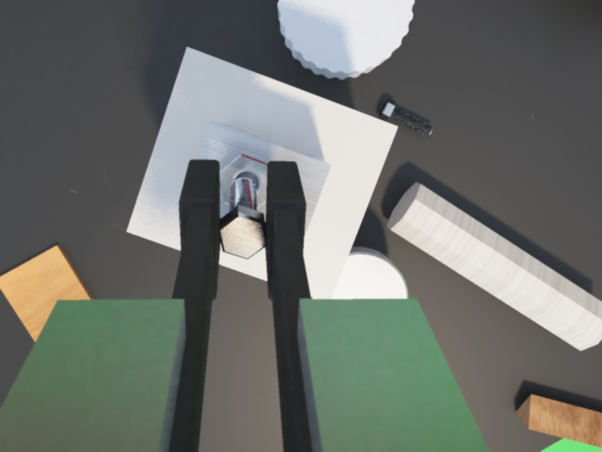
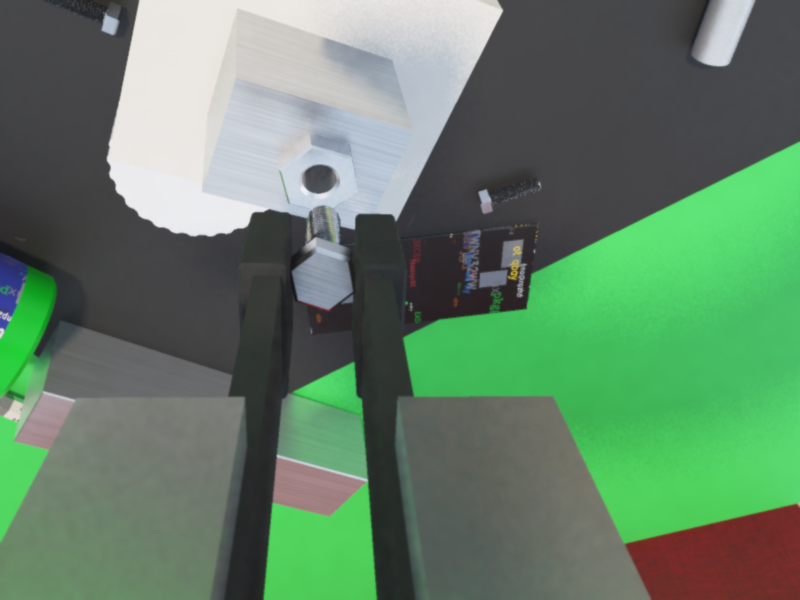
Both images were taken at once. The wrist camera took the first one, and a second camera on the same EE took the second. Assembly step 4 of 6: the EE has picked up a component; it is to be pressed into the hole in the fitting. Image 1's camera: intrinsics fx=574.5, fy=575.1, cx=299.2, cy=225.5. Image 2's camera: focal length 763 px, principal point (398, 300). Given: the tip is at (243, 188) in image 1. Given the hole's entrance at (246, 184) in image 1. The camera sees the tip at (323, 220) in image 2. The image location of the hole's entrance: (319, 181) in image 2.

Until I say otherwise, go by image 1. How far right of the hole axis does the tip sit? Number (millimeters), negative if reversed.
0
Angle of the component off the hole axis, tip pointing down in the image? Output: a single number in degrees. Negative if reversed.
-17
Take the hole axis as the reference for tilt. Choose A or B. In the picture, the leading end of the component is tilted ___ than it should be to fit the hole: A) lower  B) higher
B
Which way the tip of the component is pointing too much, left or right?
It points too much to the left.
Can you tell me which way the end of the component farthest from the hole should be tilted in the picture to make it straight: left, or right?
Left
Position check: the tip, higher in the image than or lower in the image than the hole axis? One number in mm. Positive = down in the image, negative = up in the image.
0
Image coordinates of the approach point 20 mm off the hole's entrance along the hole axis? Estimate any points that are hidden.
(240, 191)
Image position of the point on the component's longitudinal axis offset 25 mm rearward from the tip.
(243, 236)
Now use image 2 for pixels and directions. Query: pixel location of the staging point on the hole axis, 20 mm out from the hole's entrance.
(327, 250)
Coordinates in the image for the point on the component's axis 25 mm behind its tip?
(322, 280)
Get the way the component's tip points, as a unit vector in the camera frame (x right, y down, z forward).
[-0.08, -0.44, 0.89]
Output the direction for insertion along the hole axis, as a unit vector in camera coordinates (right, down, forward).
[-0.14, -0.69, 0.71]
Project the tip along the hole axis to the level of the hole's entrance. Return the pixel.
(318, 181)
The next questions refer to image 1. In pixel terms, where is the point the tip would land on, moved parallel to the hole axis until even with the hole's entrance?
(247, 184)
